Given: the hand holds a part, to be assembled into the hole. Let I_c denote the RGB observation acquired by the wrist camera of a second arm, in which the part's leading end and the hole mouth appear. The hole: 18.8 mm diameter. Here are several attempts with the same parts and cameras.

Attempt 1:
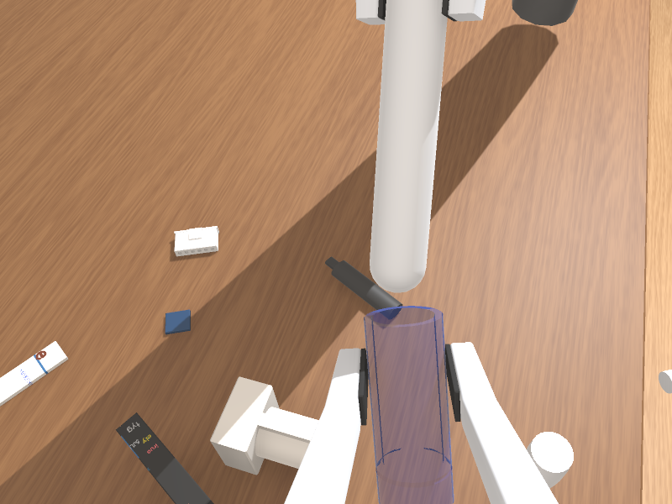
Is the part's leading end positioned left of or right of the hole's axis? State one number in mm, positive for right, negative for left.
-1.6
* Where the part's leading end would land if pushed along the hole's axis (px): (397, 319)

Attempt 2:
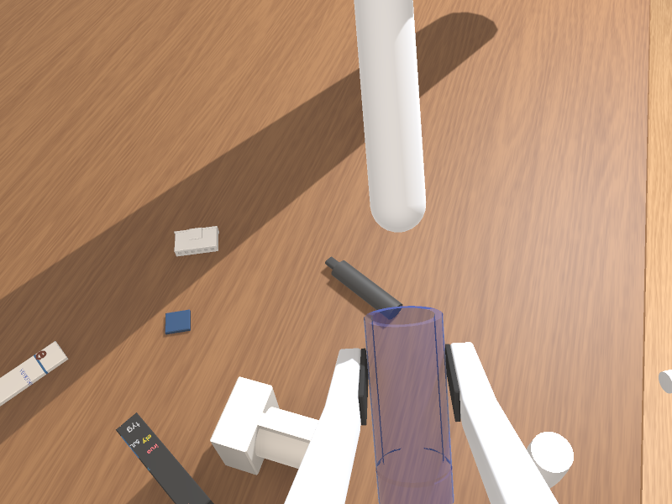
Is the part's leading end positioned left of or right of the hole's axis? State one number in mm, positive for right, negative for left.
0.8
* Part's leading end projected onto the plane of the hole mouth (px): (405, 314)

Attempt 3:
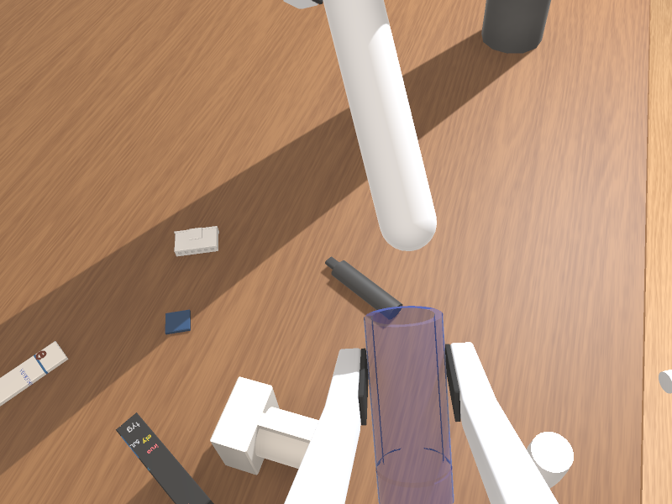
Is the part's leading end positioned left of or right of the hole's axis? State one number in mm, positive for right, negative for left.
4.7
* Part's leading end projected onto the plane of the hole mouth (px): (419, 318)

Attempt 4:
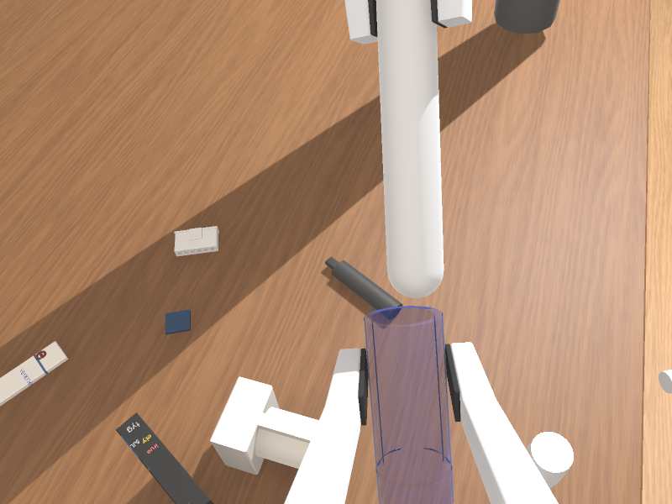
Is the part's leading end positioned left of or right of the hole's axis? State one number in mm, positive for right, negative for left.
4.3
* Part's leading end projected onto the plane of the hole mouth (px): (417, 317)

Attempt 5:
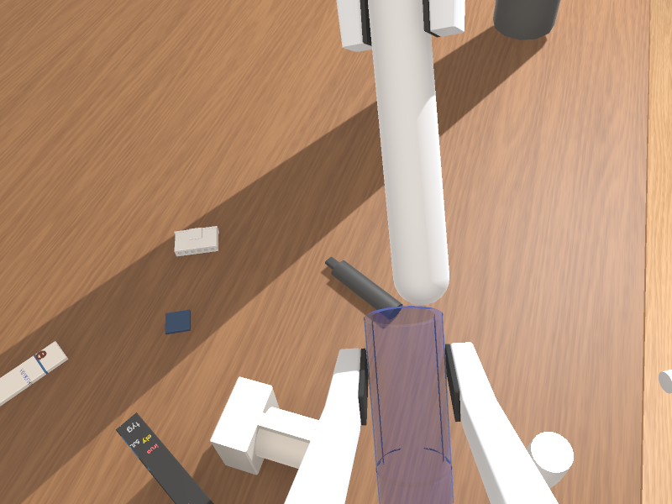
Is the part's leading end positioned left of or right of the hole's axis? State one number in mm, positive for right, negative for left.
6.2
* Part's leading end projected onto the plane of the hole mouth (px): (424, 316)
